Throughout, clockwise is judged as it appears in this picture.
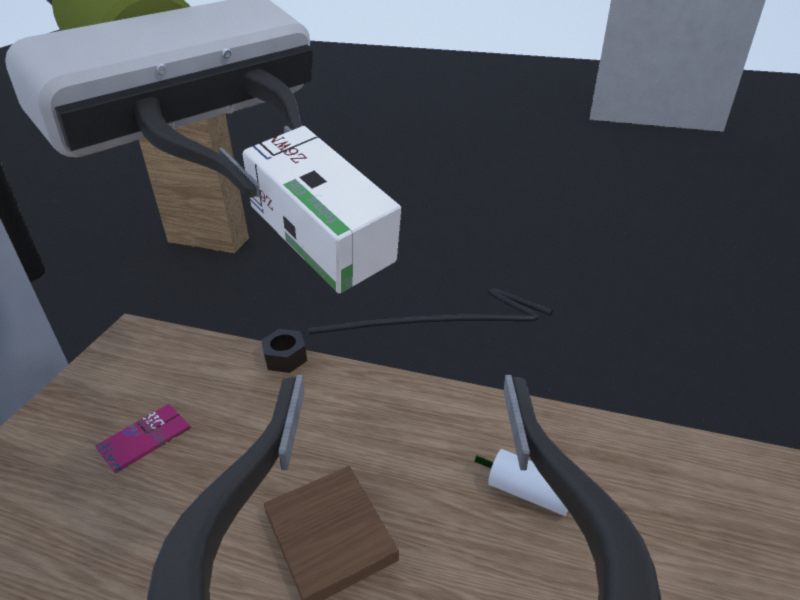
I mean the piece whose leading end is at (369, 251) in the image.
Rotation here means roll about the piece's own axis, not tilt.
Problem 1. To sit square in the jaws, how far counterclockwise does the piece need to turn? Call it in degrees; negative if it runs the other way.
-4.8

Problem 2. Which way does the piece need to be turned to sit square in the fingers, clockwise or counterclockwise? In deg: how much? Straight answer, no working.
Clockwise, 4.8°
